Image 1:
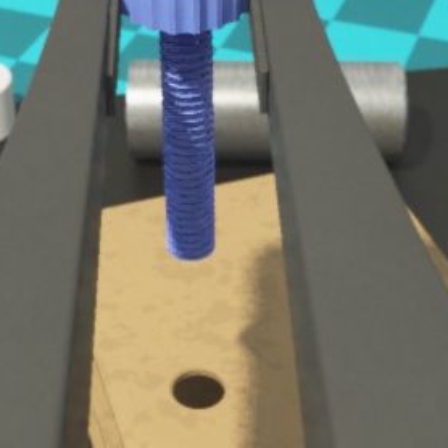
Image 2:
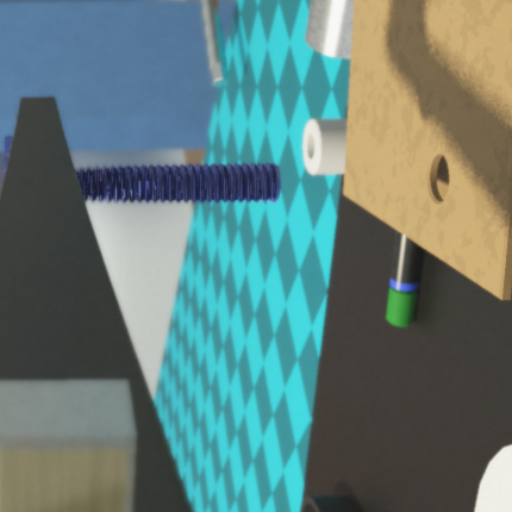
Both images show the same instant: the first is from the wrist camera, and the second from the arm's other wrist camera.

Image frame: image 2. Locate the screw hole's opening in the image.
(437, 177)

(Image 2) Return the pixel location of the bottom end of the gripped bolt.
(275, 182)

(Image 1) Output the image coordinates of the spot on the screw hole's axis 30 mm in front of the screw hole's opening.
(194, 250)

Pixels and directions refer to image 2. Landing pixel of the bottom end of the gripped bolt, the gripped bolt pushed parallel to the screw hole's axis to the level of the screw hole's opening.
(437, 180)

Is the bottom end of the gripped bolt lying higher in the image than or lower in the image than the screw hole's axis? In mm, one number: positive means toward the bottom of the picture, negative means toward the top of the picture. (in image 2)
+0.5

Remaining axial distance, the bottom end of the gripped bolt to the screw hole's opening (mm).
30.8 mm

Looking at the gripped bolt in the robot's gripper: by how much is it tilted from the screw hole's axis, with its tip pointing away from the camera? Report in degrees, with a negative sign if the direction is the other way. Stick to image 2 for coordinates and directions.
+0.1

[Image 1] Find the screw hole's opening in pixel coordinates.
(198, 387)

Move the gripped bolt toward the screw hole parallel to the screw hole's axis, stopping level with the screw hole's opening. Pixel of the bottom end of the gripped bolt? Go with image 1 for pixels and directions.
(195, 387)

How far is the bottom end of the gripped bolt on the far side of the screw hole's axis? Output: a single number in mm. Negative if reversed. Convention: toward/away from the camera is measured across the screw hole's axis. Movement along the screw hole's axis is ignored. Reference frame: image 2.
+0.3

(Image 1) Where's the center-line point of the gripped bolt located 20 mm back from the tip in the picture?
(188, 143)

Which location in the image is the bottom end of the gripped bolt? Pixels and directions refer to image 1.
(191, 246)

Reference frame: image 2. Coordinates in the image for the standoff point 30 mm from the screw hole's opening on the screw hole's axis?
(280, 179)

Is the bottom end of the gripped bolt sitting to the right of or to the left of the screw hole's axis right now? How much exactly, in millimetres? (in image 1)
0.6 mm left
